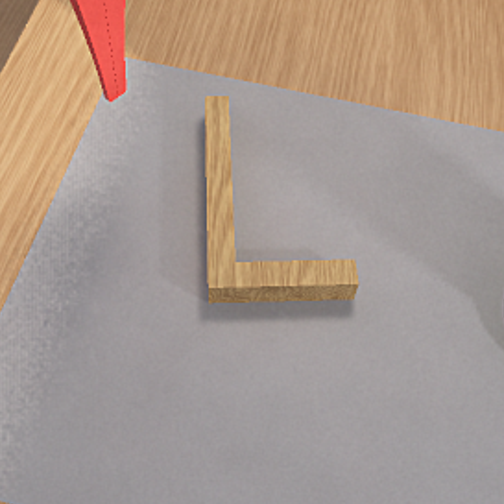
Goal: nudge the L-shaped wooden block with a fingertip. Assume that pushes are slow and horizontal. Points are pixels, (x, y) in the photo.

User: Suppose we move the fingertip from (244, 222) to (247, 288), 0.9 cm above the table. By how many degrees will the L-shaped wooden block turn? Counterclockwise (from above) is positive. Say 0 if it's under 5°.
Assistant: 0
